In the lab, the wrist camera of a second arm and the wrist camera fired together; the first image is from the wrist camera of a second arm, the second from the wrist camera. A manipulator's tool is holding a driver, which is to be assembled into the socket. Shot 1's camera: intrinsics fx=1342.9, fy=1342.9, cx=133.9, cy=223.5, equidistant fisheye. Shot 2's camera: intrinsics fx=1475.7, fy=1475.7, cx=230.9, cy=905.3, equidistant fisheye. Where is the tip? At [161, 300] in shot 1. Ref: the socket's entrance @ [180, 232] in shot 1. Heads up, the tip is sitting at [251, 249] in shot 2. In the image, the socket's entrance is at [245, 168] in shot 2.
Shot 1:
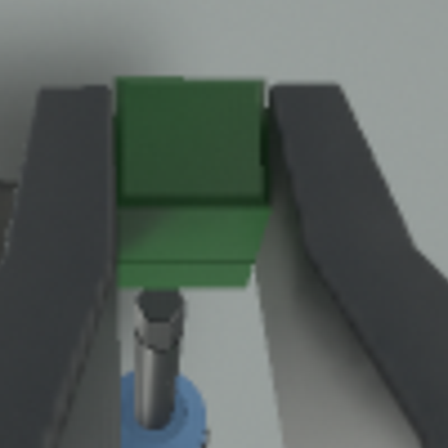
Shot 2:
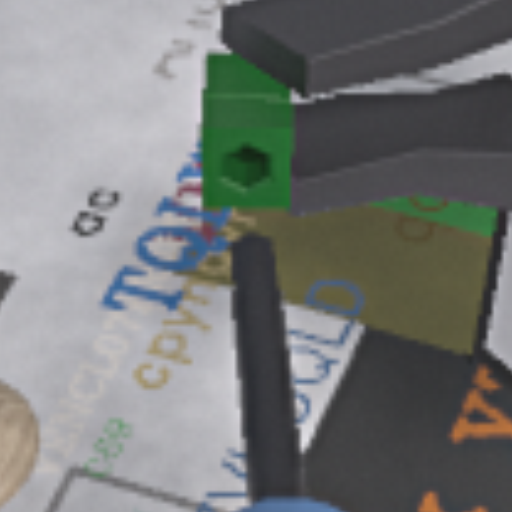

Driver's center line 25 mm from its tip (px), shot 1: [156, 364]
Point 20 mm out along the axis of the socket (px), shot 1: [173, 288]
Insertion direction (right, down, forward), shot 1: [0.01, -0.33, -0.95]
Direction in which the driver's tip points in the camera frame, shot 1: [0.00, -0.39, -0.92]
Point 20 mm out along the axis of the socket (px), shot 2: [244, 251]
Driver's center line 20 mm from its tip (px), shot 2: [262, 349]
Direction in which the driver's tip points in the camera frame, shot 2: [-0.05, -0.86, 0.51]
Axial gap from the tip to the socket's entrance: 22 mm
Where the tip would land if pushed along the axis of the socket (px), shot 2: [252, 160]
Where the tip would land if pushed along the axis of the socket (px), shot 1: [166, 240]

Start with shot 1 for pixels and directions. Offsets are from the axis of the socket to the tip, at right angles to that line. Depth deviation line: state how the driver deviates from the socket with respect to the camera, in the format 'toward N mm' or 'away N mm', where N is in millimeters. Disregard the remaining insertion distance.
toward 1 mm

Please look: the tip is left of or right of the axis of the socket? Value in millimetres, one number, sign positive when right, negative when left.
-1

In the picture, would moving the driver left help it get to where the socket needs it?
No

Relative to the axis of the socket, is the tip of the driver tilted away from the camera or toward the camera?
Away

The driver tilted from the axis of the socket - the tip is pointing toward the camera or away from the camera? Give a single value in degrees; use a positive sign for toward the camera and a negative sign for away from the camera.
-4

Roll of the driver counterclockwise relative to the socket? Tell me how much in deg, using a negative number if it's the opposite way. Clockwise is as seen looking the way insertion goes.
5
